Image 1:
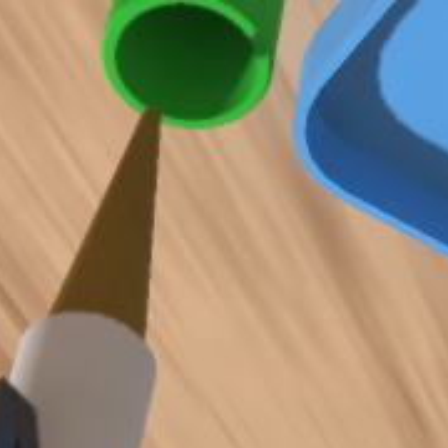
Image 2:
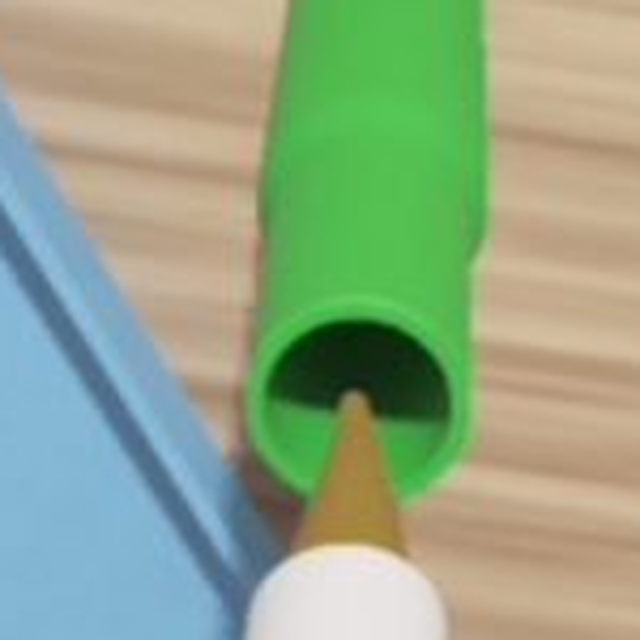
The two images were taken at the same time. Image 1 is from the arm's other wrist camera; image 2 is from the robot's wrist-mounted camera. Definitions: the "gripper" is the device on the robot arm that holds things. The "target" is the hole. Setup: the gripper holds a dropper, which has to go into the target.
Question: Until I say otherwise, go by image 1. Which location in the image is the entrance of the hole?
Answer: (185, 63)

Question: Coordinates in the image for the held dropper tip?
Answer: (151, 115)

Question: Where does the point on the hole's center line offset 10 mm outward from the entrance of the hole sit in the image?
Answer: (172, 126)

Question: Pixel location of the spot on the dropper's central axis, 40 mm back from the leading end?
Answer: (78, 396)

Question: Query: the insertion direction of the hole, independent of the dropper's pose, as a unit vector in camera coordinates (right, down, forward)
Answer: [0.17, -0.83, 0.53]

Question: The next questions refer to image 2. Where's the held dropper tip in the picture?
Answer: (353, 404)

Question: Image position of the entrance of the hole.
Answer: (357, 406)

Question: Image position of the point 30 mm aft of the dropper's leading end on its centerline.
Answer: (347, 593)

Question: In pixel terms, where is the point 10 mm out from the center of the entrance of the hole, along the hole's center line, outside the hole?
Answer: (353, 464)

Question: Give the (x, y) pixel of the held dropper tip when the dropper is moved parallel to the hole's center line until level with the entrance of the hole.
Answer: (356, 368)

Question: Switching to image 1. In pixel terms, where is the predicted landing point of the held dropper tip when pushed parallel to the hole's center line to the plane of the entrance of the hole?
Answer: (160, 76)

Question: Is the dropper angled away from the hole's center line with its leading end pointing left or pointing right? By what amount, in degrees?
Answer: Right, 1.4°

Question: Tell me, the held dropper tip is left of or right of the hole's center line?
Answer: Left

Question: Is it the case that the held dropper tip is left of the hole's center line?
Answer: Yes

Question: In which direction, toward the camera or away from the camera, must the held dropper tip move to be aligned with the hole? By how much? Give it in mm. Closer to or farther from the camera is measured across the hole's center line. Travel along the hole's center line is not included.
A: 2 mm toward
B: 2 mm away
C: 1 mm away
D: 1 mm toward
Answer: A

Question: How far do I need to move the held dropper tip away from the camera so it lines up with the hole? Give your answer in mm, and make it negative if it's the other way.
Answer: -2

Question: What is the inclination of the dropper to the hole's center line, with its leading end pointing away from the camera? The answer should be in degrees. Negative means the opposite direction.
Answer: 0.2

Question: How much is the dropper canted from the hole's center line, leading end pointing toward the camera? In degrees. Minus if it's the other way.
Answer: -0.2

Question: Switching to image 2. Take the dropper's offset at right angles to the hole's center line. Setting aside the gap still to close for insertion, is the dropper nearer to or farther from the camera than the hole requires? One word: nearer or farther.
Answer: nearer
